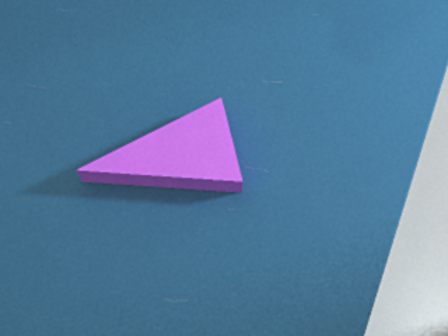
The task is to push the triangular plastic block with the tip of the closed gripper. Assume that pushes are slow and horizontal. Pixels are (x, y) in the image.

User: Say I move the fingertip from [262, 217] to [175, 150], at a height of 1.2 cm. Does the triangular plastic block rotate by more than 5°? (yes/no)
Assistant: yes
